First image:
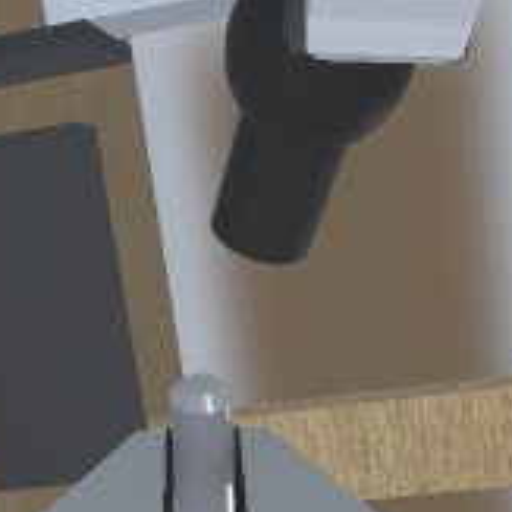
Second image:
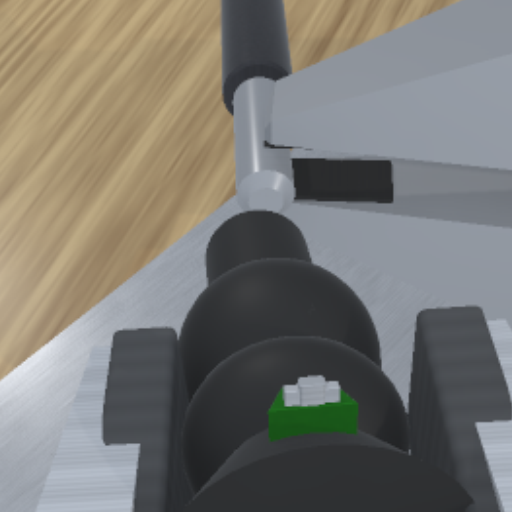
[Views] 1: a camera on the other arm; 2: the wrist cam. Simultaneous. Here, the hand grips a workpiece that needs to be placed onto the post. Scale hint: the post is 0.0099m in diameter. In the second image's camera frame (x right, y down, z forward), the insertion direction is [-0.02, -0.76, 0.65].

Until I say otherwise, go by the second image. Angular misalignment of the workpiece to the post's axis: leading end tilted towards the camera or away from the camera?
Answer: Away
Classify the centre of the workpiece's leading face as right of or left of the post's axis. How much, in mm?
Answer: 2.0 mm left
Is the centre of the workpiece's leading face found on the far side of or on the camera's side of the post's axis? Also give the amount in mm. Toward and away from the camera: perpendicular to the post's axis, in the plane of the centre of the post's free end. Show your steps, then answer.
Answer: The second image: leading end at x=256, y=257, post at x=266, y=202
The first image: leading end at x=259, y=236, post at x=201, y=383
Let g be the gap along the axis, d the offset away from the second image's camera, and s the offset to the right in the second image
s ≈ -2.0 mm
In the second image it looks 7.4 mm out along the axis: 0.62 g + 0.79 d + 0.01 s = 7.4
In the first image it looks 20.2 mm out along the axis: 0.82 g - 0.02 d - 0.58 s = 20.2
Solving: g = 23.0 mm, d = -8.7 mm
So: 8.7 mm to the camera's side
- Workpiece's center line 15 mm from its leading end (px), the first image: x=292, y=135
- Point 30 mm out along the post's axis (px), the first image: x=196, y=198
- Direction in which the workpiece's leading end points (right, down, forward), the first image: [-0.23, 0.70, 0.68]
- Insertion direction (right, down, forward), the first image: [0.03, 0.76, 0.65]
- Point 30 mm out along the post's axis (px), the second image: x=275, y=335
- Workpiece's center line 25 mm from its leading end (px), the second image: x=276, y=355
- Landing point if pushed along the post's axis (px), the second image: x=251, y=158
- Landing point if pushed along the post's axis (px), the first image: x=257, y=373
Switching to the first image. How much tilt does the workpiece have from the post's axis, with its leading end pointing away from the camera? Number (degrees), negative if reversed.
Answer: 3
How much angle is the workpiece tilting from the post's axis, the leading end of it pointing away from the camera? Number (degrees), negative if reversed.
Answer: 3
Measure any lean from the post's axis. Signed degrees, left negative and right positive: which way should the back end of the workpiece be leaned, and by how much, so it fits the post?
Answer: -15°
